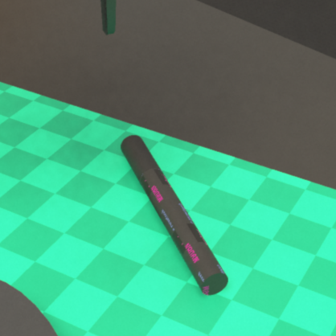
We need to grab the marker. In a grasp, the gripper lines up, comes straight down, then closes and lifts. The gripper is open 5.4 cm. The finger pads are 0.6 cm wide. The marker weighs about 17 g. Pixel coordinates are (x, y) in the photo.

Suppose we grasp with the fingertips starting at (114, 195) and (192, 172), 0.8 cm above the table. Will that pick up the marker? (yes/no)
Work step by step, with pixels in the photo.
Way in: clear.
The fingers overlap it by 0.8 cm from their tips.
Width at the pads: 1.6 cm
Once gripped, the pads press on it about 5° from head-on.
Weight: about 17 g
Center of mass: (168, 206), 2.4 cm horizontally from the middle of where it's gripped
The pads can hold that.
Answer: yes
